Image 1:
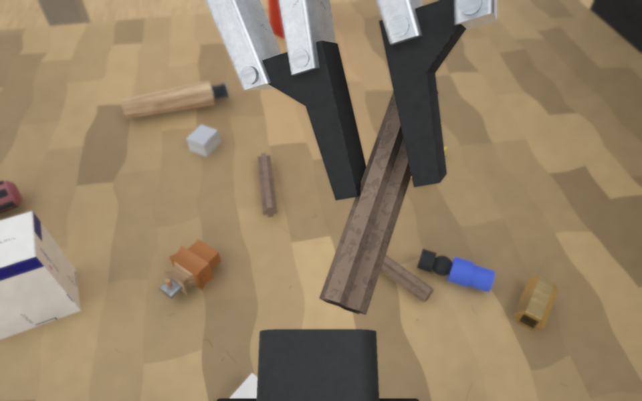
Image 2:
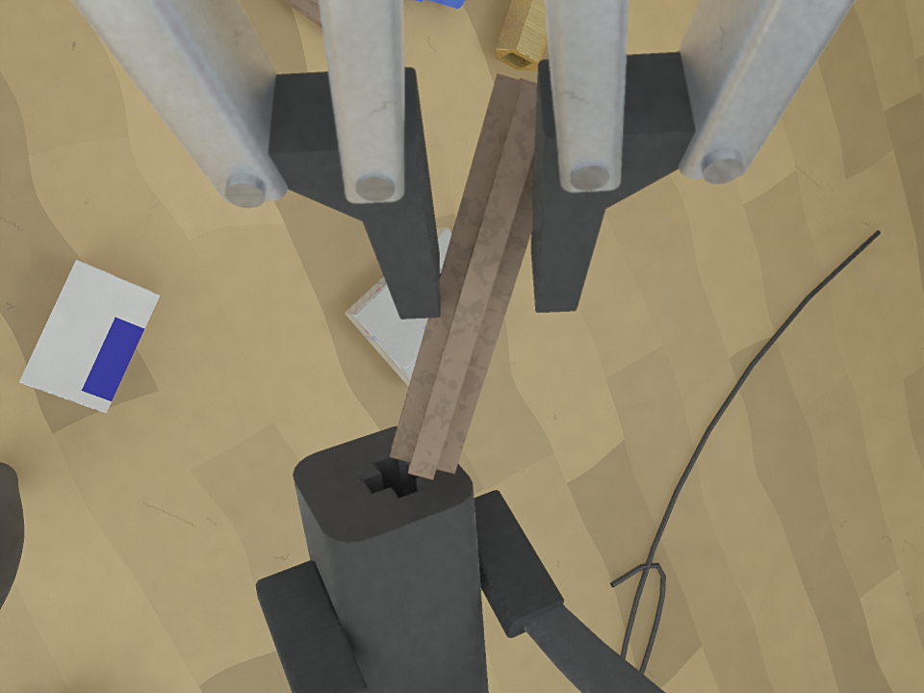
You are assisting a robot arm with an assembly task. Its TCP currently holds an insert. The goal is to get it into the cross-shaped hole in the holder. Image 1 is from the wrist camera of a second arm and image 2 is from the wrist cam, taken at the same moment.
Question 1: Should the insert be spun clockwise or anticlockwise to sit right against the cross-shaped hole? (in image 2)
anticlockwise

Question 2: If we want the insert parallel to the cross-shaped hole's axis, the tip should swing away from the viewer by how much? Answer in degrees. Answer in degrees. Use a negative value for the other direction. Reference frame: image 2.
+4

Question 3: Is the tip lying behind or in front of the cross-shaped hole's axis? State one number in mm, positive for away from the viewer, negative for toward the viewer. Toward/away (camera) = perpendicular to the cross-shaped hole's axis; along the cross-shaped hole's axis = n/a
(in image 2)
-5

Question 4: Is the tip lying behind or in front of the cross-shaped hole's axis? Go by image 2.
in front

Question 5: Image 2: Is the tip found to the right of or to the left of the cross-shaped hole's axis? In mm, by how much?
5 mm right

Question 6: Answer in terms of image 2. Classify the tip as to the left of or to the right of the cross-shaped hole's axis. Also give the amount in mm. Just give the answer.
5 mm right
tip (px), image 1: (342, 306)
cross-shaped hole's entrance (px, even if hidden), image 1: (330, 334)
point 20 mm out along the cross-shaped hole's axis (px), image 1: (329, 255)
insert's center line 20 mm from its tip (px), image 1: (368, 230)
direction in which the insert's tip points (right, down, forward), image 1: [-0.34, 0.90, -0.28]
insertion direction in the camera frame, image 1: [0.00, 0.94, -0.35]
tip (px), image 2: (423, 459)
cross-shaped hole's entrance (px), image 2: (398, 473)
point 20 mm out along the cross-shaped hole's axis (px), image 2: (385, 377)
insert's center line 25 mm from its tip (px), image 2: (462, 327)
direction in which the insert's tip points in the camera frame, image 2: [-0.27, 0.89, 0.38]
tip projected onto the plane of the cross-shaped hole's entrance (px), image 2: (426, 486)
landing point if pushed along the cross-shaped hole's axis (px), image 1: (342, 331)

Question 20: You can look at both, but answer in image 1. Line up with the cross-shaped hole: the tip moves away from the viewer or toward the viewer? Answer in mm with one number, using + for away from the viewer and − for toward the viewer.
+6

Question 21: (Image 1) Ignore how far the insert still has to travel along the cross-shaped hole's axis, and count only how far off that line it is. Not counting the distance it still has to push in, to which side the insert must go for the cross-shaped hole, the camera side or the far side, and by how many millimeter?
To the far side, 6 mm.

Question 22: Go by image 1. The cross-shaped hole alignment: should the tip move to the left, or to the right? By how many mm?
3 mm left

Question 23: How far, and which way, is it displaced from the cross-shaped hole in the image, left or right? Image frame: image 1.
3 mm right
